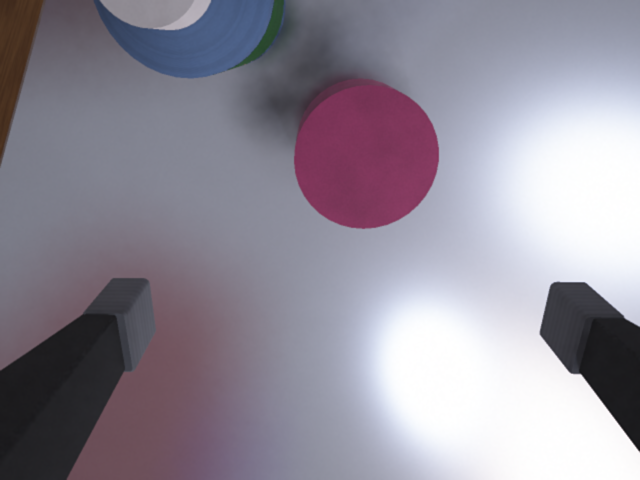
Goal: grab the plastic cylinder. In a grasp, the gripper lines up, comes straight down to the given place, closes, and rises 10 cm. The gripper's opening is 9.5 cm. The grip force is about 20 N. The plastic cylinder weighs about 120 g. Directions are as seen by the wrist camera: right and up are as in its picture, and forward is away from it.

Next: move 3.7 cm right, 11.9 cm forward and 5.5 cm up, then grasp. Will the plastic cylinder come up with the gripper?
No

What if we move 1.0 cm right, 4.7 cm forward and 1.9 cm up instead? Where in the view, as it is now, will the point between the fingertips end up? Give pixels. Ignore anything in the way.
(372, 231)

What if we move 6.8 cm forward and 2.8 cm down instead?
(339, 355)

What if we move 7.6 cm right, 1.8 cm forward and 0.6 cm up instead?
(618, 276)

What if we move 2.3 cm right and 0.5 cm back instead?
(450, 310)

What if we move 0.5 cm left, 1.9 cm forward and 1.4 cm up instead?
(327, 248)

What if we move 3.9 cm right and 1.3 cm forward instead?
(492, 300)
